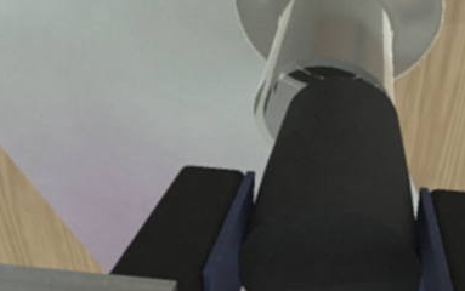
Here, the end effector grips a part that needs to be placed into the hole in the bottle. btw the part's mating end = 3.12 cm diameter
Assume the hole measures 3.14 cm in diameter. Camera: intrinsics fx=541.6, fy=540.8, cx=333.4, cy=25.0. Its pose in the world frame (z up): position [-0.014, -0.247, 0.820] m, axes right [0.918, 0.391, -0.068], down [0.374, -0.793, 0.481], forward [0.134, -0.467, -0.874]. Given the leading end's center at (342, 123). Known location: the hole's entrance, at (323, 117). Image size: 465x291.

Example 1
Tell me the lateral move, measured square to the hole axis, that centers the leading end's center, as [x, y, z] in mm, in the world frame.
[-3.5, -4.4, 0.0]

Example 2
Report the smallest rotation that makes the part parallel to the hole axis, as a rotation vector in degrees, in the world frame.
[0, 0, 0]

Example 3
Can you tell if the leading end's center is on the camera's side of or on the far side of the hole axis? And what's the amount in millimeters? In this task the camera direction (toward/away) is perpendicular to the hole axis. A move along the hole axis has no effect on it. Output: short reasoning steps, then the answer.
Leading end at (342, 123), hole at (323, 117)
Gap along the axis ≈ 5.3 mm
Pushed straight in, it lands at (343, 109)
Its miss has a component of 9.6 px towards the camera
Scale that way ≈ 3.11 px/mm
Offset = 9.6 / 3.11 = 3.1 mm
Answer: Camera's side, 3.1 mm

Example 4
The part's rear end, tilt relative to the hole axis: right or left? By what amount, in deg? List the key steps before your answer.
Leading end at (342, 123)
30 mm back along its center line: (333, 220)
If it were straight, that would be at (333, 220)
The difference has a component of 0.0 px left
At about 5.08 px/mm, that's 0.0 / 5.08 = 0.0 mm
Its rear end leans asin(0.0 / 30) = 0° that way
Answer: 0 degrees

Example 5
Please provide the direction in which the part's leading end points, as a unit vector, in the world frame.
[0.00, 0.00, -1.00]
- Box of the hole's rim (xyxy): [263, 66, 385, 163]
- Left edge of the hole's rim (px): (263, 110)
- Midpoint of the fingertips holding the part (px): (333, 222)
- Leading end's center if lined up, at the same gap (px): (321, 130)
